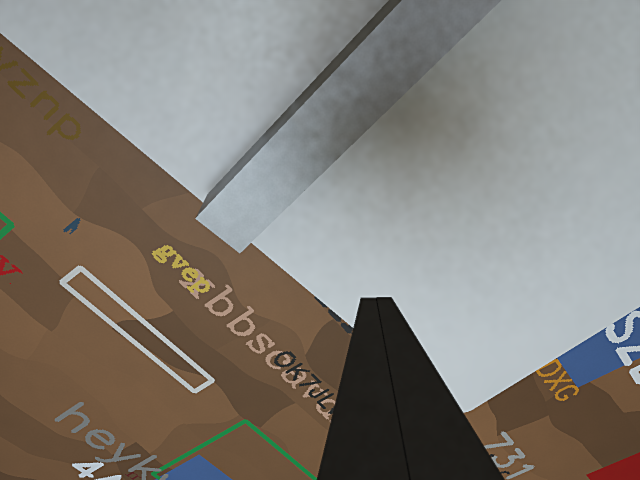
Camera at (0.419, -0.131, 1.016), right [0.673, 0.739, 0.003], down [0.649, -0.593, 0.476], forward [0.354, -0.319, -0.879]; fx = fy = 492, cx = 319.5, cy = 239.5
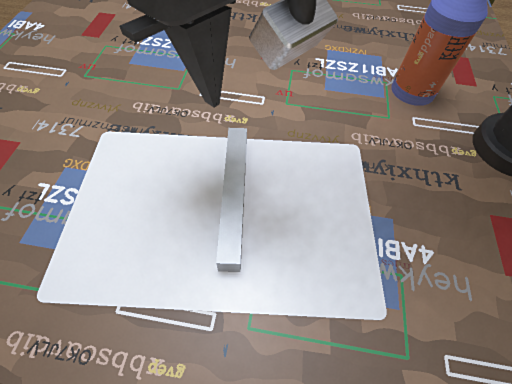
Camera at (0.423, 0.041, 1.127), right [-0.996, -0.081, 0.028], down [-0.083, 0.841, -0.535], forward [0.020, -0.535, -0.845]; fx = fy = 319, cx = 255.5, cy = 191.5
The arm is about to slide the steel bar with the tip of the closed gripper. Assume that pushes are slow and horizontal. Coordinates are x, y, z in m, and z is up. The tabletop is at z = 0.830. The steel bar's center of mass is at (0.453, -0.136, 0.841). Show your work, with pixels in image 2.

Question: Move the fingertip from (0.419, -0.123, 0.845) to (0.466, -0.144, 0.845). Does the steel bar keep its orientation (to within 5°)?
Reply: Center of mass: (233, 192)
Path: (265, 203) to (222, 183)
Looking along the push, its line passes 0.001 m right of the center of mass.
That leaves almost no lever to turn it.
Answer: Yes
